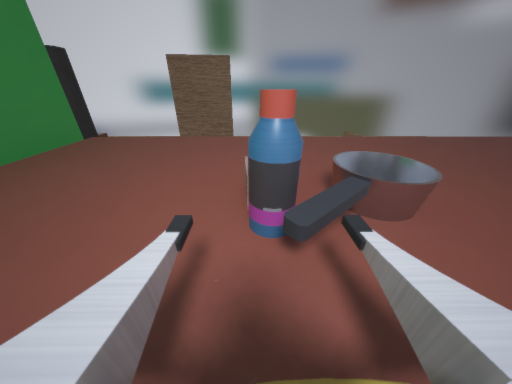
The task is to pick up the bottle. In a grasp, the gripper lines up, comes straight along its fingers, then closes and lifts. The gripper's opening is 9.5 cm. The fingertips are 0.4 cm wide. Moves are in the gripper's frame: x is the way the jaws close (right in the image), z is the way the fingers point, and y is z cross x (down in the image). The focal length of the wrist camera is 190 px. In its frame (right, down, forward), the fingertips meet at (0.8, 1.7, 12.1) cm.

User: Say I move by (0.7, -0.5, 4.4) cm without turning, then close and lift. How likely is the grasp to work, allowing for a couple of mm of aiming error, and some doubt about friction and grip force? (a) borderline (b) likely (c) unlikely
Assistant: c

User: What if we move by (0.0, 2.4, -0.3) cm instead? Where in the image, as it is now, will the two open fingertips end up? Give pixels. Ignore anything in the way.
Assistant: (197, 250) and (335, 249)

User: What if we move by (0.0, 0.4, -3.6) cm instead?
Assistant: (173, 271) and (370, 270)
